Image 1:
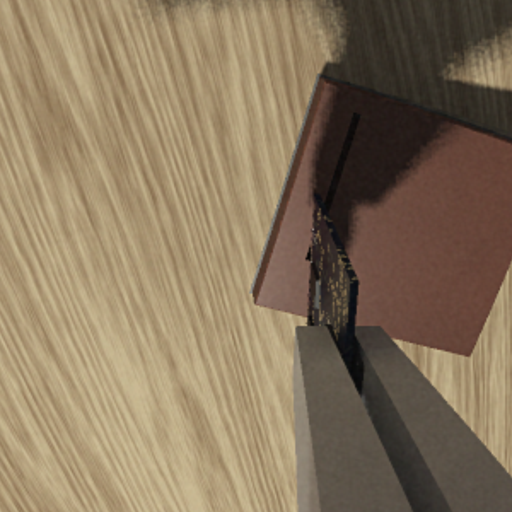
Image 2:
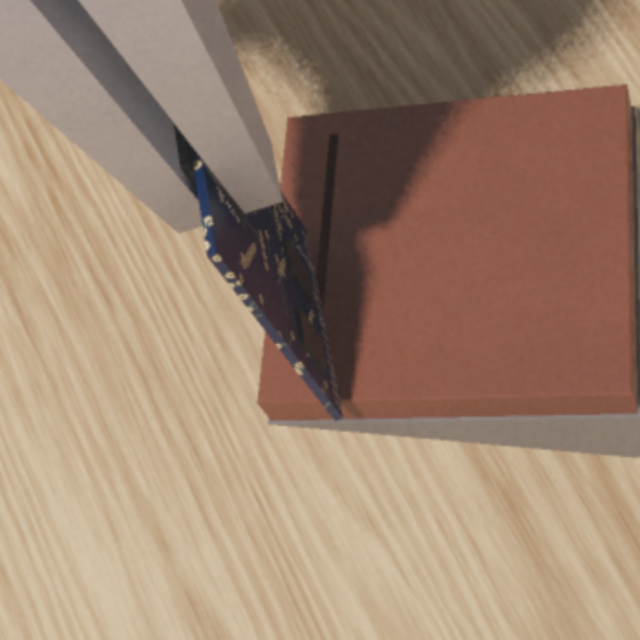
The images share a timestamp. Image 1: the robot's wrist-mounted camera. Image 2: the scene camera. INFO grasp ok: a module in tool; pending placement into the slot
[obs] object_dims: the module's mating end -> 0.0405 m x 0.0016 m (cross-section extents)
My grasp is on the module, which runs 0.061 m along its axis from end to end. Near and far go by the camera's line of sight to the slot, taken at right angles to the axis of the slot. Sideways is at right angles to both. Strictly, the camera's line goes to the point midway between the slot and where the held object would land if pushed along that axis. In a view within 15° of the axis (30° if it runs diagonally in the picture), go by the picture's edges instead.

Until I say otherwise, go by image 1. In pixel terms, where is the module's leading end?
[312, 268]
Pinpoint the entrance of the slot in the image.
[332, 188]
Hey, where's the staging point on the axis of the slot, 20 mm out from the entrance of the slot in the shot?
[346, 212]
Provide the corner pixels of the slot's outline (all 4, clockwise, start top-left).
[353, 112], [361, 114], [312, 261], [305, 259]
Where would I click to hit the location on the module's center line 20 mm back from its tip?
[321, 298]
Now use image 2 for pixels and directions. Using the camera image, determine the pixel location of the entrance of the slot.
[326, 224]
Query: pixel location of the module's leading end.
[320, 322]
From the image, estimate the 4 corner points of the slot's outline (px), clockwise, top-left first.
[329, 134], [338, 133], [322, 320], [312, 321]
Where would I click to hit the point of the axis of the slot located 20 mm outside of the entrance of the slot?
[296, 171]
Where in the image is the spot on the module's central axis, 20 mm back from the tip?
[285, 271]
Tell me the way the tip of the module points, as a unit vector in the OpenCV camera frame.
[0.37, 0.46, 0.80]
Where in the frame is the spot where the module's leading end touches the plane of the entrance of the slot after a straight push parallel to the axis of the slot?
[323, 326]
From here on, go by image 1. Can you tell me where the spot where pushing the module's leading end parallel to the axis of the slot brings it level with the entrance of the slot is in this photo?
[311, 266]
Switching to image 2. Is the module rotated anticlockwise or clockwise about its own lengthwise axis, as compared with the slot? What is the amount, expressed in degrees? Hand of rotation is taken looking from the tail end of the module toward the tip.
15.0° anticlockwise
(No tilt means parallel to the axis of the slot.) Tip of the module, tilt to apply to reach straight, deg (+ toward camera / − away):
-2.0°
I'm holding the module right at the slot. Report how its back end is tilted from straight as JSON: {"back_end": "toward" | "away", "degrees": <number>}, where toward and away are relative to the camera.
{"back_end": "away", "degrees": 2.0}
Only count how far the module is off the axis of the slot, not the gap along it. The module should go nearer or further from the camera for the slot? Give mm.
Further, 19.1 mm.
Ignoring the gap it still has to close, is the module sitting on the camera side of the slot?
Yes
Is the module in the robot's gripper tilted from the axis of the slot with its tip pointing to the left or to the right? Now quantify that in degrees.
1.4° right
